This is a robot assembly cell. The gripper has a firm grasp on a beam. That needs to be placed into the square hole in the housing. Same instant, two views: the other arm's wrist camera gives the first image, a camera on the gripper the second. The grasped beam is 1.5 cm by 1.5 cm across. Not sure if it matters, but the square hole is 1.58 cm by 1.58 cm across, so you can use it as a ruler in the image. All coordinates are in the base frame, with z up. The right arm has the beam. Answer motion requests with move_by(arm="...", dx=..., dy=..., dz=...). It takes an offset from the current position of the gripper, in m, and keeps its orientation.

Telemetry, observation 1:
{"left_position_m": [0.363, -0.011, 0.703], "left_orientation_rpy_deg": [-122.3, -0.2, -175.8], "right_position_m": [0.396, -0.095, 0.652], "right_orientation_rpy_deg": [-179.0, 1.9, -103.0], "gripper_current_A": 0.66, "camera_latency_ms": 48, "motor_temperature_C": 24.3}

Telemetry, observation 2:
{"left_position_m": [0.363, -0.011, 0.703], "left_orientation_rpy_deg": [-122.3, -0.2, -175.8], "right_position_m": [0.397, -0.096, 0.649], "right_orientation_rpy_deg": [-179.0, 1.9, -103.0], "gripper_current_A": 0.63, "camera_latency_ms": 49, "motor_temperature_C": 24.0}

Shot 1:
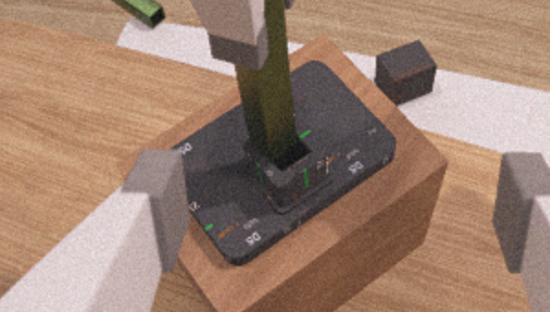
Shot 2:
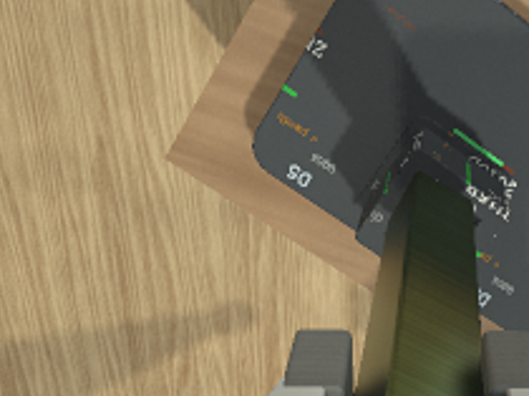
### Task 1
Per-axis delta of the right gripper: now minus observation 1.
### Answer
[0.001, -0.001, -0.003]
